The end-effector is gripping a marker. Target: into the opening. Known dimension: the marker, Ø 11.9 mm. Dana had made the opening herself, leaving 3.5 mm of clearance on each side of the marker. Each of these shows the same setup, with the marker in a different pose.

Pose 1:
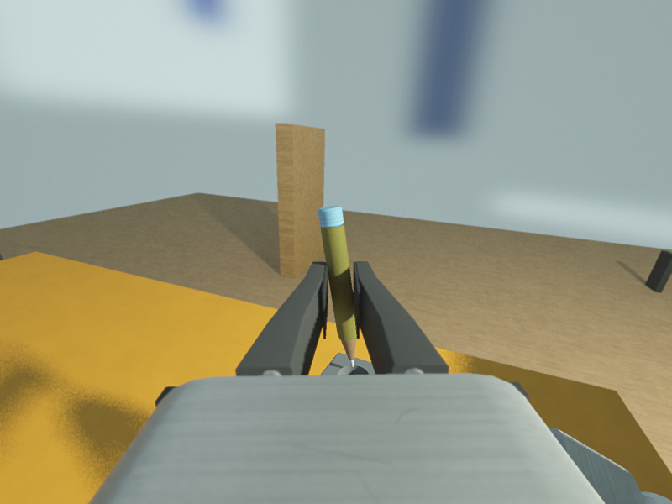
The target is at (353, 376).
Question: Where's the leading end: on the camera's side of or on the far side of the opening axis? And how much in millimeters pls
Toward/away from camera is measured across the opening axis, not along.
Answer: 4.6 mm to the far side
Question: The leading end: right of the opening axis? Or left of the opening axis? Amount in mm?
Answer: 0.2 mm left
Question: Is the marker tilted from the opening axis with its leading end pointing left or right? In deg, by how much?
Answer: 7 degrees right
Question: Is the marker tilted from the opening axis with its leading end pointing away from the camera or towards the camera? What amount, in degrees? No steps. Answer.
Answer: 2 degrees towards
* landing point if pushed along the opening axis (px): (352, 370)

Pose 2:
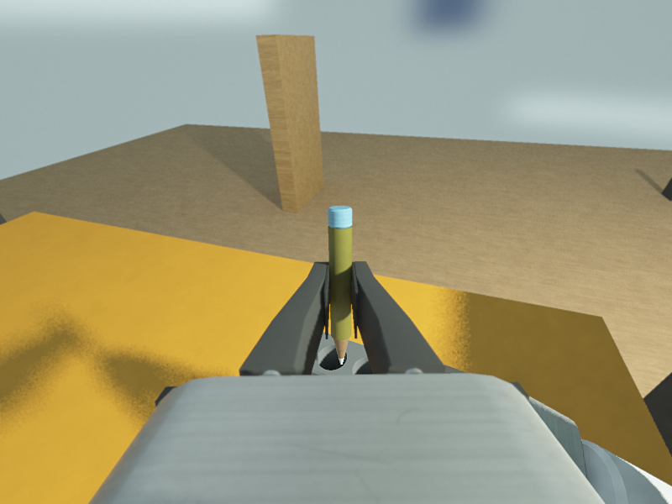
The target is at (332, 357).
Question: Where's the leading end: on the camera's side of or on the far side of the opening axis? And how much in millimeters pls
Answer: 9.1 mm to the camera's side
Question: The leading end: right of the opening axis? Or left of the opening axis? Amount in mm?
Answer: 5.1 mm right
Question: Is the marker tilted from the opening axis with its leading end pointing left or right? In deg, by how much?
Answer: 6 degrees left
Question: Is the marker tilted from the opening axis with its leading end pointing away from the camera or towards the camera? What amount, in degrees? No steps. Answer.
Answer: 13 degrees towards
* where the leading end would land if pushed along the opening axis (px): (341, 368)

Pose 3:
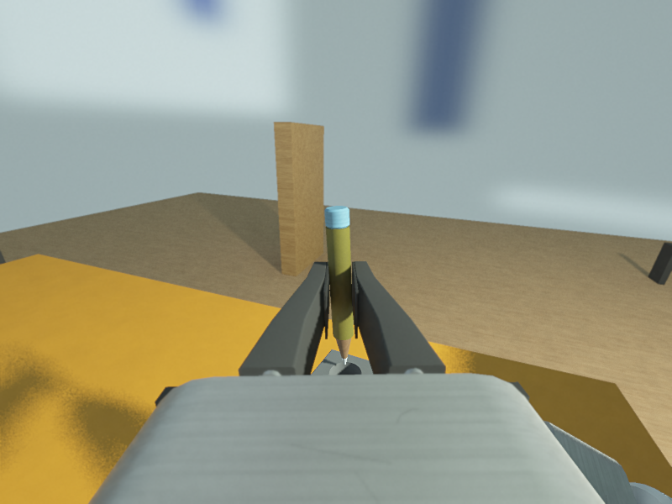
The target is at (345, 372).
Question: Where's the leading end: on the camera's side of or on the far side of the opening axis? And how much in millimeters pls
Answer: 4.9 mm to the far side
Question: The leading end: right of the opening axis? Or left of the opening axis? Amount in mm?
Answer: 0.1 mm left
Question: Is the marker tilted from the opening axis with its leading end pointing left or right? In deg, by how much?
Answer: 1 degree right
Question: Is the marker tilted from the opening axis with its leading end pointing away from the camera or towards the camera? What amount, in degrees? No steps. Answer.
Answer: 0 degrees
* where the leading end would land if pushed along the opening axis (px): (344, 367)

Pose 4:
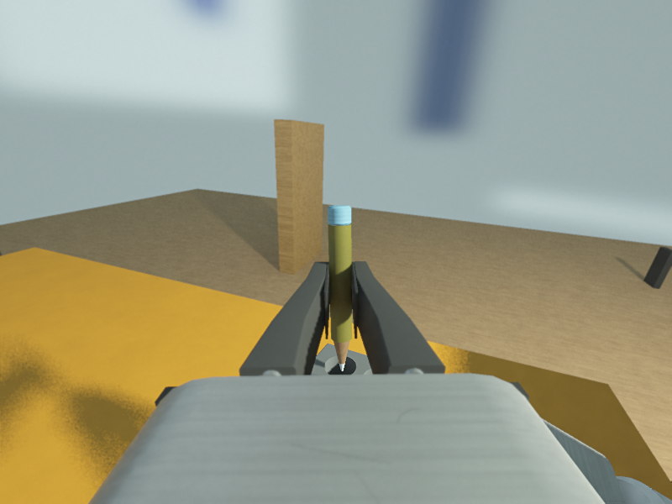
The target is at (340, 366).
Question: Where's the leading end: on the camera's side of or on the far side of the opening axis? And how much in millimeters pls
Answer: 4.9 mm to the camera's side
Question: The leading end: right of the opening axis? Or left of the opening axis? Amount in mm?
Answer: 1.0 mm right
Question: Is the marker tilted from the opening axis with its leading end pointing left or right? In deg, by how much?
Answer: 0 degrees
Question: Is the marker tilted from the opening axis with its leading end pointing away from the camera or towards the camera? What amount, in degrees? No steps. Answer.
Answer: 7 degrees towards
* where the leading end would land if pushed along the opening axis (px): (342, 371)

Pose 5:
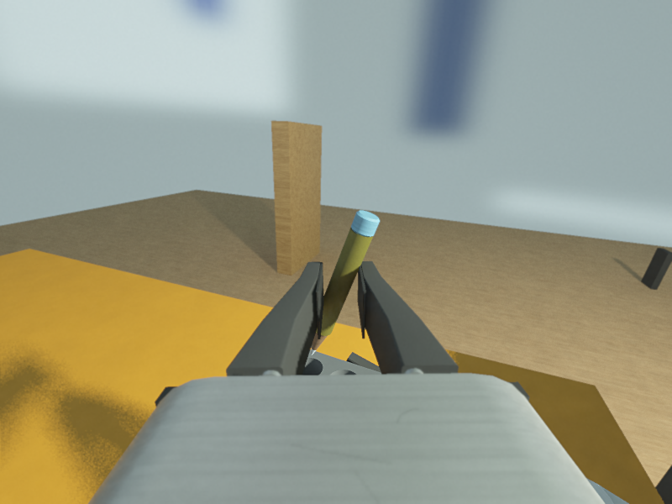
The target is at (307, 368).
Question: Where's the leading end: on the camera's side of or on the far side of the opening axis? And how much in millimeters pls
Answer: 4.4 mm to the far side
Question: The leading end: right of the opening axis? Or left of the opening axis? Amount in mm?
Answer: 3.1 mm right
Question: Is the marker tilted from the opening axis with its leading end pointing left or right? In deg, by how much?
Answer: 19 degrees left
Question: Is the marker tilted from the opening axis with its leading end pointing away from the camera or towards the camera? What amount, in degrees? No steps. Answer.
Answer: 9 degrees away
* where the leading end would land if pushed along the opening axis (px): (312, 362)

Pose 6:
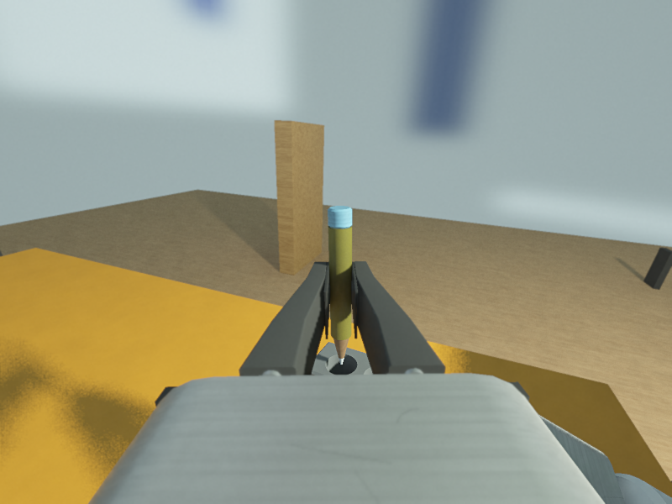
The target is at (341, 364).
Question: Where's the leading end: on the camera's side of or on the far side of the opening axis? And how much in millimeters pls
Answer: 0.0 mm
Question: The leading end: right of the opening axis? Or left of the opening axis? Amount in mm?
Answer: 0.0 mm
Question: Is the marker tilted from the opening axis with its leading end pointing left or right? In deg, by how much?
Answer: 0 degrees
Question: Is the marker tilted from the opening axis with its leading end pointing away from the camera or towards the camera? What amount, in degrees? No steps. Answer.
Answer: 0 degrees
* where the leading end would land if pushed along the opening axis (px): (341, 364)

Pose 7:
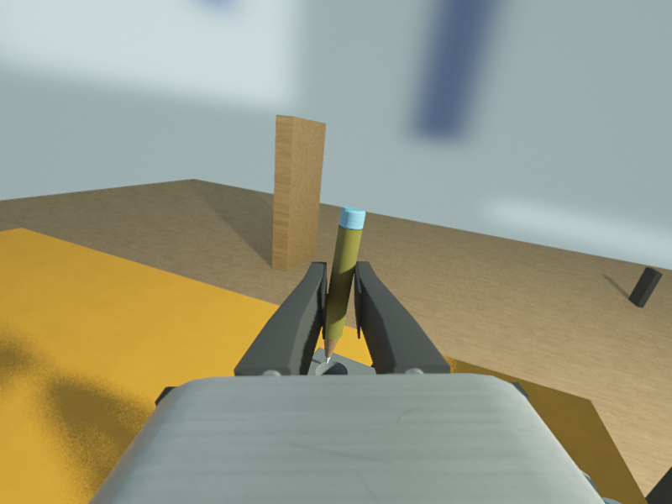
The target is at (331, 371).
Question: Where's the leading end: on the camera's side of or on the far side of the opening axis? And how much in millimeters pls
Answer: 5.1 mm to the far side
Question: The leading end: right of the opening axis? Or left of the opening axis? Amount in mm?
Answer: 3.2 mm left
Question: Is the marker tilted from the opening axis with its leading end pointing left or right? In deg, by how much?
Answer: 6 degrees left
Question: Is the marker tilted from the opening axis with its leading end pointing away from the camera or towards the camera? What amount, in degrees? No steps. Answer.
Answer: 0 degrees
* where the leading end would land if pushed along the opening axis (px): (326, 365)

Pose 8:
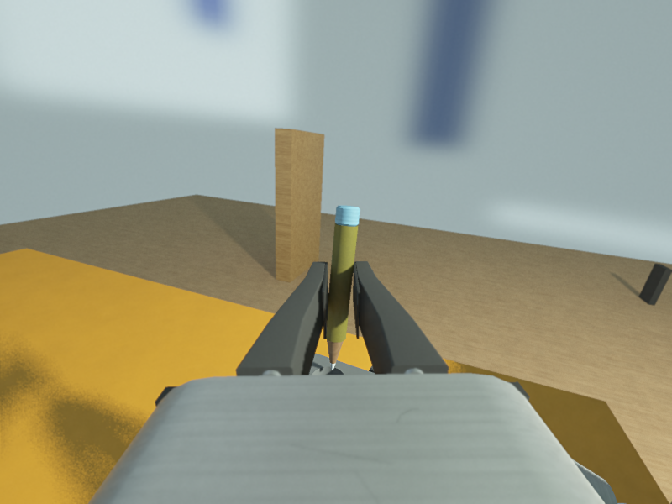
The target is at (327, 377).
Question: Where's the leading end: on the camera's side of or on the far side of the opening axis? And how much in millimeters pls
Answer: 5.1 mm to the far side
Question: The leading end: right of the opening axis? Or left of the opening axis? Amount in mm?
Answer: 2.4 mm right
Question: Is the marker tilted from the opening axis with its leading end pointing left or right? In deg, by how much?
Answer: 5 degrees left
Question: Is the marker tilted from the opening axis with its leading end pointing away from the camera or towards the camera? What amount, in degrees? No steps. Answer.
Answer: 5 degrees towards
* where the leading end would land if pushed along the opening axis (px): (332, 371)
